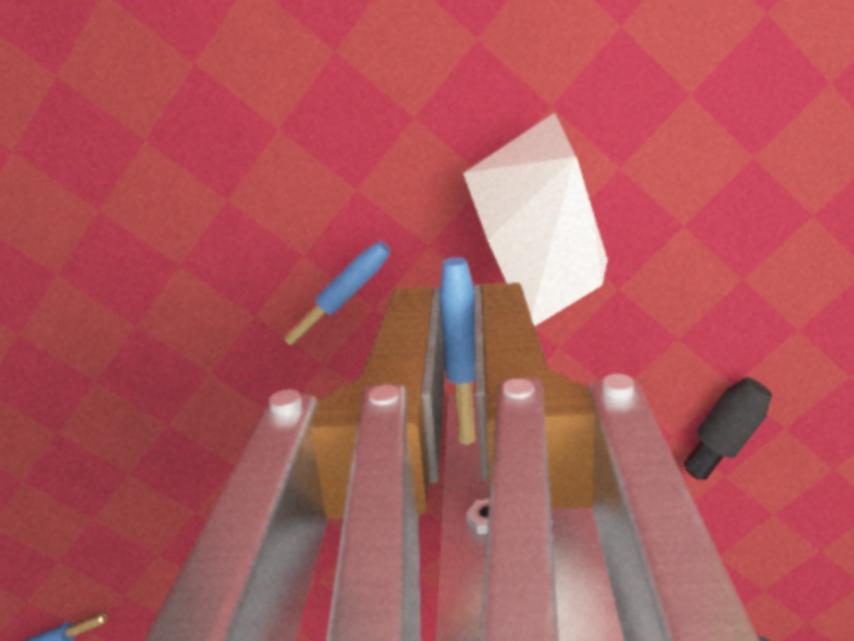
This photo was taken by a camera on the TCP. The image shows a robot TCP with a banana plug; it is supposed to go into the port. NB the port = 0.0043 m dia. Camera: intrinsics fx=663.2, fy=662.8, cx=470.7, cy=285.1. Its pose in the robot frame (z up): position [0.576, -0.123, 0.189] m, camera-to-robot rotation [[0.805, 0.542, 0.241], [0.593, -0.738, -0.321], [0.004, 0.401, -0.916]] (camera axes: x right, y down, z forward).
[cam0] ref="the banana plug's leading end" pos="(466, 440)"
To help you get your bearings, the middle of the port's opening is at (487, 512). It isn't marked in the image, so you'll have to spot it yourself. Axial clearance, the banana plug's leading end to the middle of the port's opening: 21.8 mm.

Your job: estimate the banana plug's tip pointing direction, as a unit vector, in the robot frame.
[0.64, -0.77, 0.00]
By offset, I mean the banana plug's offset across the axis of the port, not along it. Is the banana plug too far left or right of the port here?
left
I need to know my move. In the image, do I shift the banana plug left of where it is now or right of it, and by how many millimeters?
Right of it, 4 mm
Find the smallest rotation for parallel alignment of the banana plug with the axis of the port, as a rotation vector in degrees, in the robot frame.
[0, 0, 0]
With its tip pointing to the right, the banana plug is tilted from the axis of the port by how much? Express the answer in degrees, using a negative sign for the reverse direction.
0
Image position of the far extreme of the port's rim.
(486, 505)
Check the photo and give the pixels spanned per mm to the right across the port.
4.0
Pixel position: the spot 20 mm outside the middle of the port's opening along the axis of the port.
(483, 446)
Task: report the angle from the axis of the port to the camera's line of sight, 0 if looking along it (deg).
47
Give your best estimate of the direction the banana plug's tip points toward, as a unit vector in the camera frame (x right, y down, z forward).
[0.05, 0.91, 0.40]
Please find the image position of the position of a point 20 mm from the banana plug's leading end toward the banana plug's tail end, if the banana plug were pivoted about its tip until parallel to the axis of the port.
(461, 367)
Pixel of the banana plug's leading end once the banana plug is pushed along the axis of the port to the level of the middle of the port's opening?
(471, 513)
